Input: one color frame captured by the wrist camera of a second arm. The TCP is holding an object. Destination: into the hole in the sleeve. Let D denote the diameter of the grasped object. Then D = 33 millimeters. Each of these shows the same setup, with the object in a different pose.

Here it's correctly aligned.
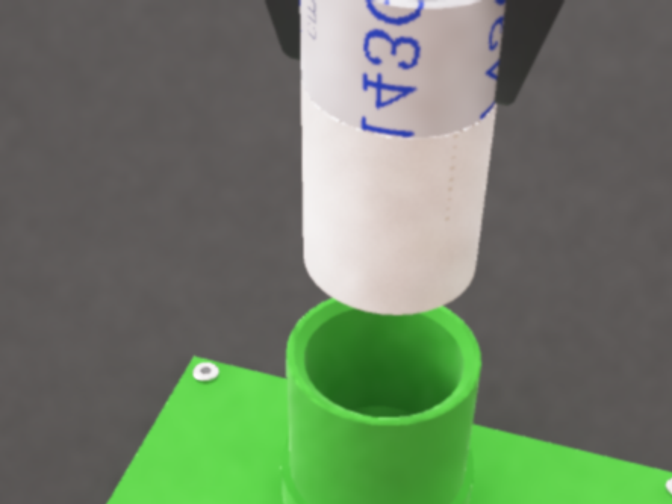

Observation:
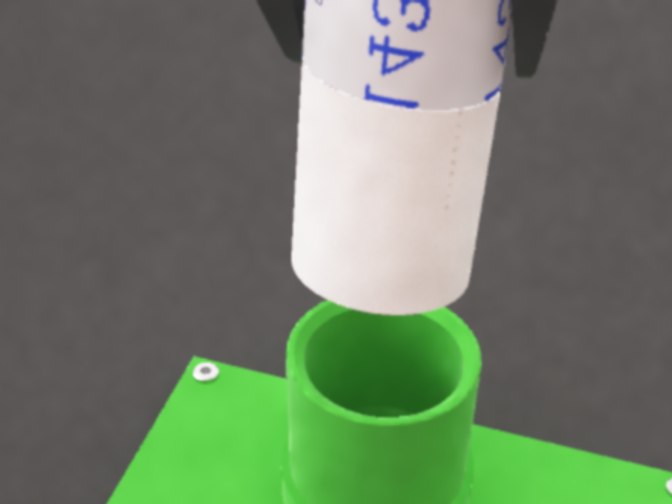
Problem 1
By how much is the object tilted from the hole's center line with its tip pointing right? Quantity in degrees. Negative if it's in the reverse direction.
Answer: -3
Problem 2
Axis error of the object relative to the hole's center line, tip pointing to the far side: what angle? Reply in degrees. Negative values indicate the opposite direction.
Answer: -9
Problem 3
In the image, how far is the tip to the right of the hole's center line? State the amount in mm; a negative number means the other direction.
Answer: -1.6
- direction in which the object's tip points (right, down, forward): [-0.18, 0.77, 0.62]

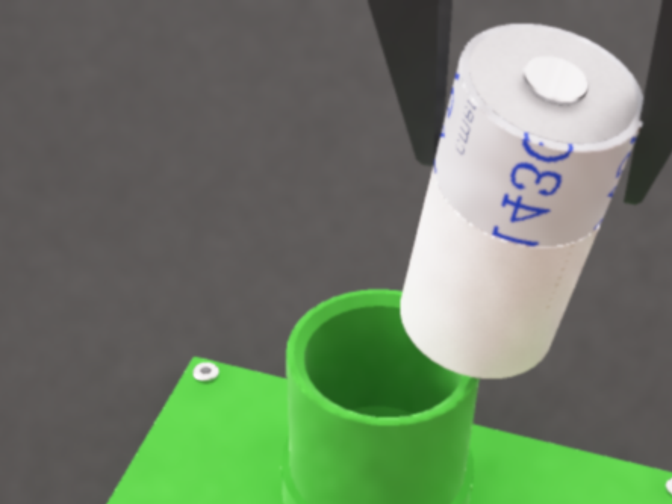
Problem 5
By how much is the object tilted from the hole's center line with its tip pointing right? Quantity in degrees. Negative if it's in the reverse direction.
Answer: -7
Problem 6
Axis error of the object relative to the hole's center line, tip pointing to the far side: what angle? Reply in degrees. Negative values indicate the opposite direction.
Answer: 5
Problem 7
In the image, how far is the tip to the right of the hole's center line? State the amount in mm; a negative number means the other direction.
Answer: 18.6
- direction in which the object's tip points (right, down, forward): [-0.25, 0.56, 0.79]

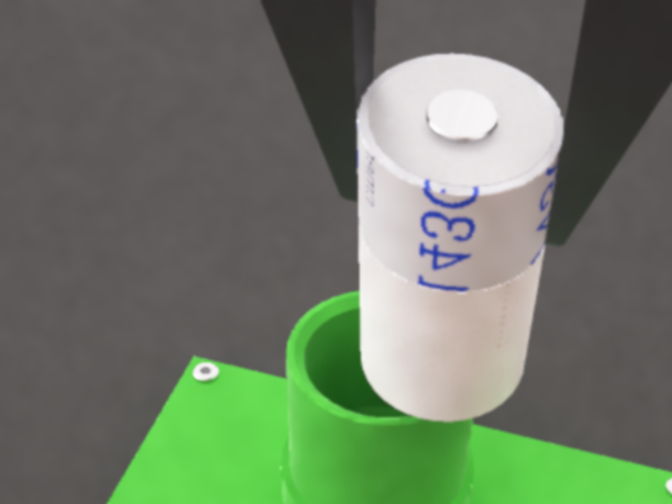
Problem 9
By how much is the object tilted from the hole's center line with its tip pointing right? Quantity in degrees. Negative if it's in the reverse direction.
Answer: 1
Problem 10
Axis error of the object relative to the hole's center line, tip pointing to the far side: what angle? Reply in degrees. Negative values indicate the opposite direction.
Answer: 8
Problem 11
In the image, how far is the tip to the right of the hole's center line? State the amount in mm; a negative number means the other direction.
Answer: 12.0
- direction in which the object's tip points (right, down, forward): [-0.11, 0.55, 0.83]

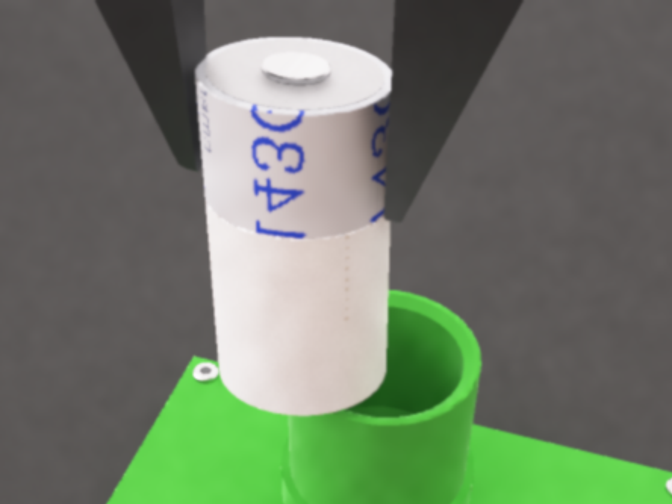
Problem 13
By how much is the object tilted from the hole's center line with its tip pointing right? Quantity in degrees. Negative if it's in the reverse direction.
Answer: 1
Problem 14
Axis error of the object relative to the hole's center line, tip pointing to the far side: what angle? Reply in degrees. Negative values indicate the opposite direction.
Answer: -9
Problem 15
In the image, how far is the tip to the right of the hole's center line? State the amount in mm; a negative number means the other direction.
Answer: -16.5
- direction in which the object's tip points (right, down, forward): [-0.10, 0.77, 0.63]

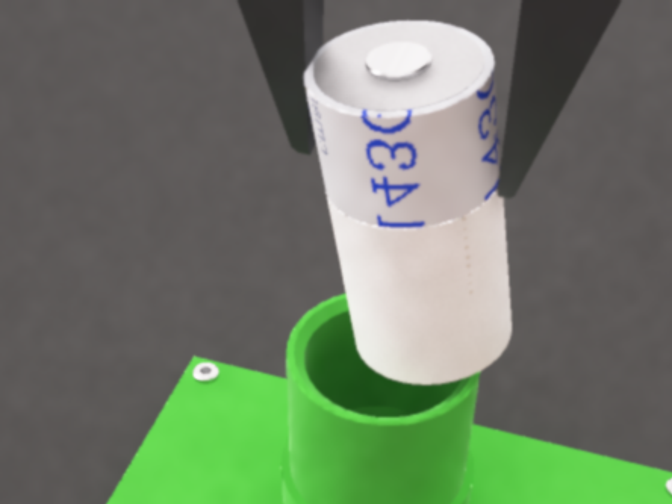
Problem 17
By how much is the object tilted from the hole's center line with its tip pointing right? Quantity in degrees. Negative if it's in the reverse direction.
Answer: 10
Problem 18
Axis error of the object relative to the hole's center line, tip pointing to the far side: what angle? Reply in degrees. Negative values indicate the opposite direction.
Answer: -2
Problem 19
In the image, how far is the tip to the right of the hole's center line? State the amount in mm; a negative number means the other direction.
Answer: 9.9
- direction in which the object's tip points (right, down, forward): [0.04, 0.68, 0.73]
